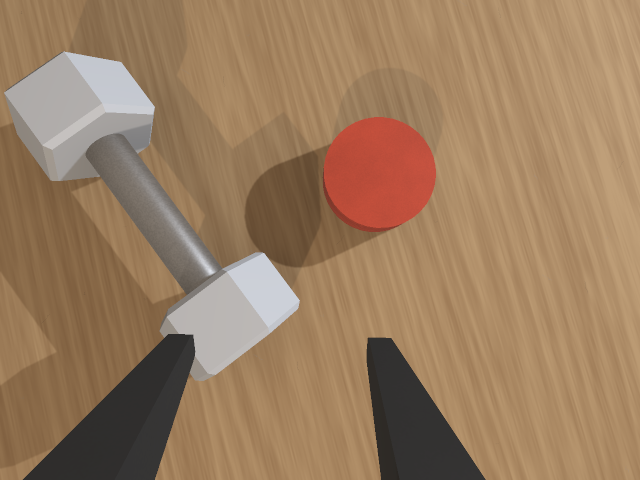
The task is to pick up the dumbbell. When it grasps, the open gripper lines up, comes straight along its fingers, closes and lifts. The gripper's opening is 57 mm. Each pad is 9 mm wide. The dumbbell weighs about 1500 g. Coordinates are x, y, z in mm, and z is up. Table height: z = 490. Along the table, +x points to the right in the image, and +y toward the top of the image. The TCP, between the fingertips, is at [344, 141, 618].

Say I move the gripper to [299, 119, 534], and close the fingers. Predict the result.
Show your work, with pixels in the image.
Open fingertips: [150, 359] and [259, 361]
Their height above the table: 44 mm
Way in: clear.
The fingers overlap it by 15 mm from their tips.
They meet a corner or a slope.
That's too steep for friction to hold.
Answer: It slips out of the fingers as they lift.

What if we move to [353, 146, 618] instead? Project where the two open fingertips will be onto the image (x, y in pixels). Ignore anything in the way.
[221, 327] and [393, 330]

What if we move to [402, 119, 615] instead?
[367, 408] and [536, 410]
